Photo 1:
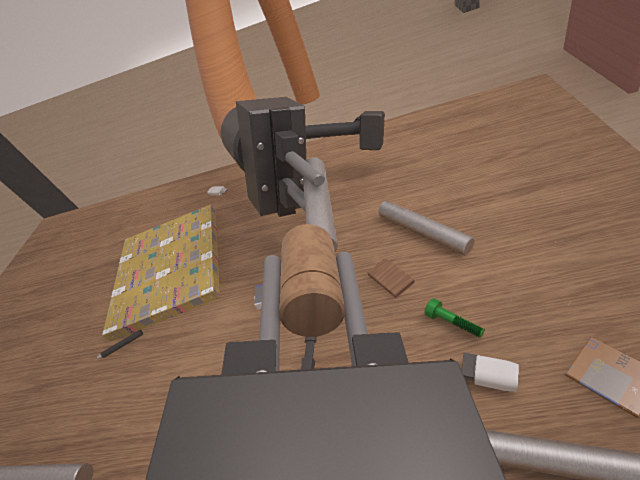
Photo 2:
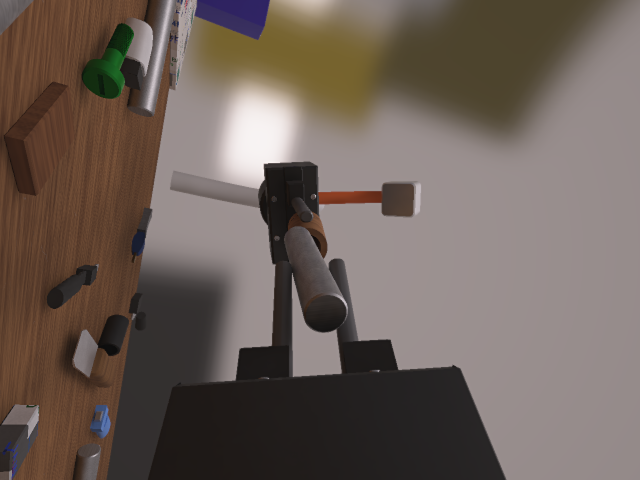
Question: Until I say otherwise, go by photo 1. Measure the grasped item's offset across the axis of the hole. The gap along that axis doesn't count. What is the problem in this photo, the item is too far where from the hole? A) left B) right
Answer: B
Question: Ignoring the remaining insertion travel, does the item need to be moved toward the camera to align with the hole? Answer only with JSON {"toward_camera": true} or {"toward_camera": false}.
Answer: {"toward_camera": true}
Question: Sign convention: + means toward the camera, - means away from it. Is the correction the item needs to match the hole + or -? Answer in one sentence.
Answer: The correction is +.
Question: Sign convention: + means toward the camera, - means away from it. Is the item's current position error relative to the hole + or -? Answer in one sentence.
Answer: The error is -.
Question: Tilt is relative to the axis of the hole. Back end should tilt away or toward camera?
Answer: away
